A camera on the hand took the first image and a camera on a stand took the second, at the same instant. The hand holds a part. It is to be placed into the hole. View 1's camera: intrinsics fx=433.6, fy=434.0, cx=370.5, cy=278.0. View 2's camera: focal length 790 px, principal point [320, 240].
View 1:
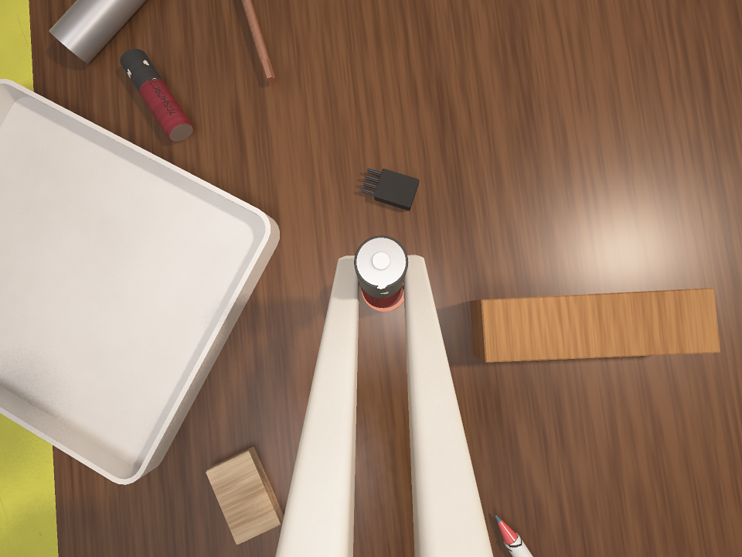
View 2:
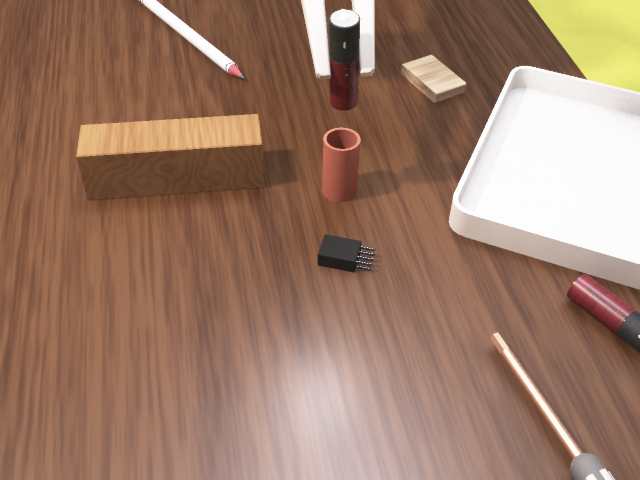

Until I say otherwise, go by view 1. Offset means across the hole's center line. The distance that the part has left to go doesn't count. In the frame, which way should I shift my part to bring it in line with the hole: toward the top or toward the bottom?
top
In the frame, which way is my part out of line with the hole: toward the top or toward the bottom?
bottom
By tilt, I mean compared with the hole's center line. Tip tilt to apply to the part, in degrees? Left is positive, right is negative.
-2°
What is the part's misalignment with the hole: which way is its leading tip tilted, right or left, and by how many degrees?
Left, 2 degrees
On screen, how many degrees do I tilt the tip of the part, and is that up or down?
6°, up
